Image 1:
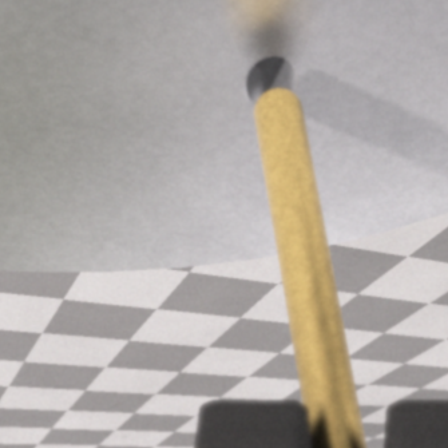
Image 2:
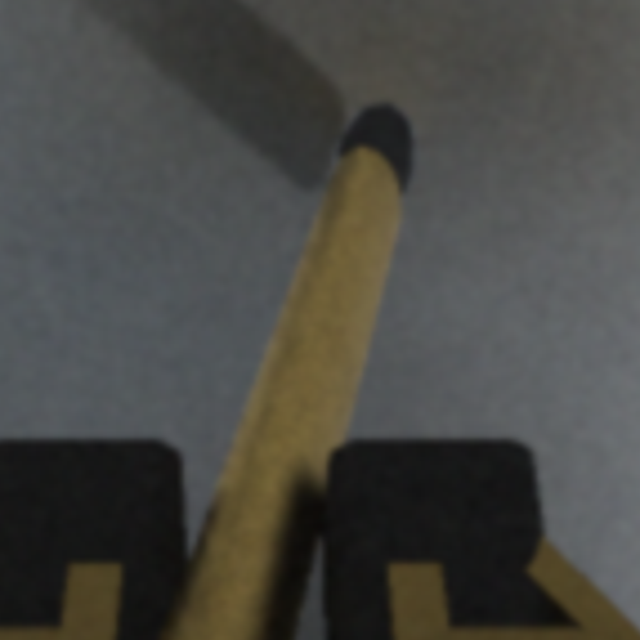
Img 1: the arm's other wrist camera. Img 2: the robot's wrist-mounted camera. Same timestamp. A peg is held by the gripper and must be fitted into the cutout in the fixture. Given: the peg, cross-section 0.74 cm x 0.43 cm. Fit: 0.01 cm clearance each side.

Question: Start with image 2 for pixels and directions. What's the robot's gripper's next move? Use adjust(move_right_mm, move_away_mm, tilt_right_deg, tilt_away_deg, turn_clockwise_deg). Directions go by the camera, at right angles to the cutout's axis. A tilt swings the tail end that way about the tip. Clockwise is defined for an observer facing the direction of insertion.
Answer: adjust(0.3, -1.1, 4, 1, 9)
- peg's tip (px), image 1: [278, 113]
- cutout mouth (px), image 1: [271, 85]
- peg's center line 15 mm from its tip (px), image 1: [306, 267]
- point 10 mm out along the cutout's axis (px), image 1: [280, 181]
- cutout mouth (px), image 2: [373, 166]
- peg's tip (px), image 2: [362, 209]
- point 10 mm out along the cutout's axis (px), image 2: [365, 239]
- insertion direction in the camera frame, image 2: [0.11, -0.49, 0.87]
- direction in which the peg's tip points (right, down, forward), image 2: [0.18, -0.46, 0.87]
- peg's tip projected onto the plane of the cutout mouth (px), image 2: [365, 182]
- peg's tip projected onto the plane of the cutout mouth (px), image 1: [275, 77]
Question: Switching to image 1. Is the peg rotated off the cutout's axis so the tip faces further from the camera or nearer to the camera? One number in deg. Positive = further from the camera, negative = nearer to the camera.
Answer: -1
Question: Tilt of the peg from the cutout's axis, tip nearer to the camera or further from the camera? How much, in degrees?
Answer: nearer, 1°
